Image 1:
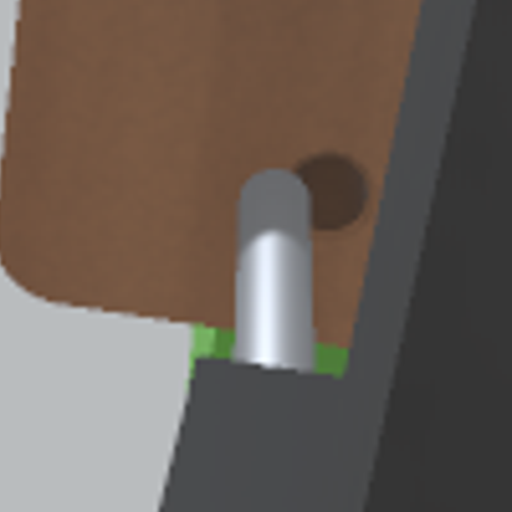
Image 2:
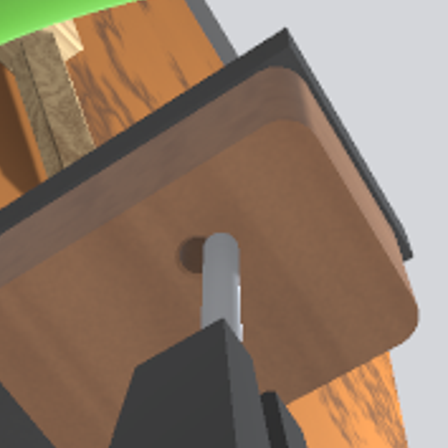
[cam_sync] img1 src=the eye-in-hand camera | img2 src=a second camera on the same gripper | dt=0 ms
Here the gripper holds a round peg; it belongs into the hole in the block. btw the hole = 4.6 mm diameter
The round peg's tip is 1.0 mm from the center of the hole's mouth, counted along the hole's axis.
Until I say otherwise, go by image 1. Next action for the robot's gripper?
Move the round peg 3.1 mm to the right. Then guide it straight in.
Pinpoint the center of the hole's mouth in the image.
[328, 197]
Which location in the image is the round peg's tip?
[274, 198]
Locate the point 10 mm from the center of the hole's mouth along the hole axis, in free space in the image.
[331, 271]
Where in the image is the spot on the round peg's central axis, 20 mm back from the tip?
[274, 357]
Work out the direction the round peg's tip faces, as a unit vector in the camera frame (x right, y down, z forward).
[0.00, -0.53, 0.85]
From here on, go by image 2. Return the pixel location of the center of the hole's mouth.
[199, 257]
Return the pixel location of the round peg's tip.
[221, 246]
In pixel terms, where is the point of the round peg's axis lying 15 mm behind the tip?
[221, 304]
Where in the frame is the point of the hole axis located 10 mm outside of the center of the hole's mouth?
[197, 294]
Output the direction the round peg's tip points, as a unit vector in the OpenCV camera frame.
[0.00, -0.53, 0.85]
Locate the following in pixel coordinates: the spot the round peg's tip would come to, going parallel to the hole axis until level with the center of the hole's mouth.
[221, 243]
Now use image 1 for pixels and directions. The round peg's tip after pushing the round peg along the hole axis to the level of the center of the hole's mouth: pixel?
[274, 191]
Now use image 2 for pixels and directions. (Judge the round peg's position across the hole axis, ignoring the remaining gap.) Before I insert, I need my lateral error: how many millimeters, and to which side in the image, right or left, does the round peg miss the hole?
2.5 mm, right
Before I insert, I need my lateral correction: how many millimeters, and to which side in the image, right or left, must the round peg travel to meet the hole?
2.5 mm, left
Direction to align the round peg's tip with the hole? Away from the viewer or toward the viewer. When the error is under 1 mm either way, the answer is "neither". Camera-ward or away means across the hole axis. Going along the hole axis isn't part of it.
away
